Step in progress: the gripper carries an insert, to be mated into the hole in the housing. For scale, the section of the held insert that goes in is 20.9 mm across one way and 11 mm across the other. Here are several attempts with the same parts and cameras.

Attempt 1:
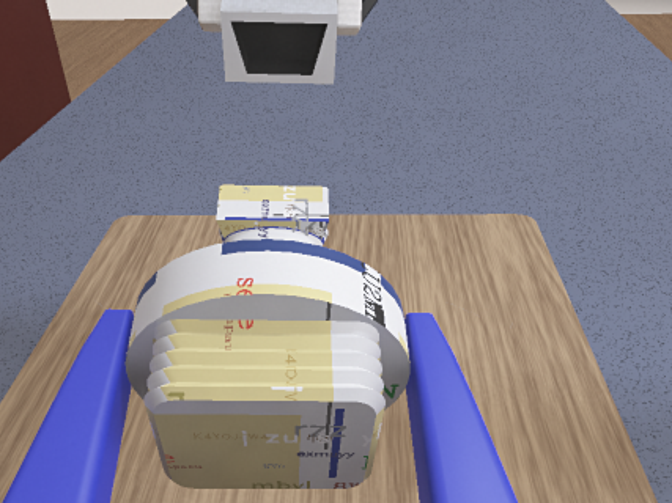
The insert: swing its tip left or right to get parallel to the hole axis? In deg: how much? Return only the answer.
0°

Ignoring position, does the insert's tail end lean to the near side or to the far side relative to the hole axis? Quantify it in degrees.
0°

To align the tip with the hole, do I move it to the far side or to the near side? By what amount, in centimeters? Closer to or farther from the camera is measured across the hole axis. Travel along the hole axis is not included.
0.00 cm
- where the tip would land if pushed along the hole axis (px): (279, 49)
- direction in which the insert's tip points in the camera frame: [-0.01, -0.80, 0.60]

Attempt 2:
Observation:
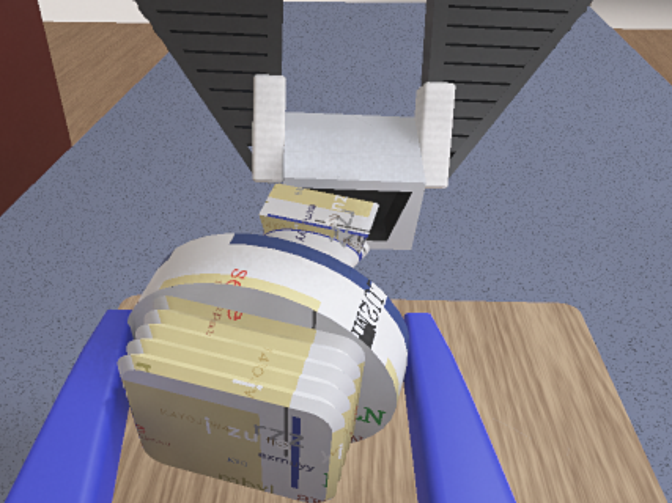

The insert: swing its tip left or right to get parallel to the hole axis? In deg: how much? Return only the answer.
left, 16°

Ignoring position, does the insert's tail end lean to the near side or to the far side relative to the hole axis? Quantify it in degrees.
near side, 3°

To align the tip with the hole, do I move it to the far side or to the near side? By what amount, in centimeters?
far side, 0.55 cm
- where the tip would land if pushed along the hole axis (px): (325, 196)
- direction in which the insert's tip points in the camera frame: [0.27, -0.75, 0.60]

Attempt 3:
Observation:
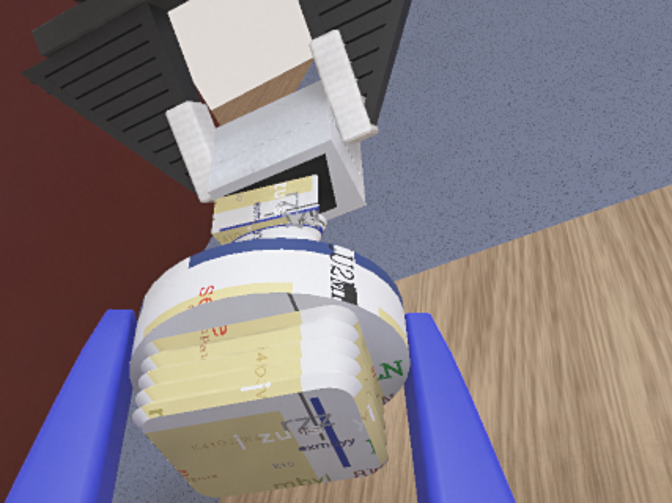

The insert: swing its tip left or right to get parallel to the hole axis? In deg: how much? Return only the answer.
0°

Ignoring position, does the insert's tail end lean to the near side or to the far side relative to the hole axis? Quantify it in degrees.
0°

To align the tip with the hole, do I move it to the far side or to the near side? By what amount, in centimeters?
far side, 0.49 cm
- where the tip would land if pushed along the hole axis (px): (275, 179)
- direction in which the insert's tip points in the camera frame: [-0.01, -0.80, 0.60]
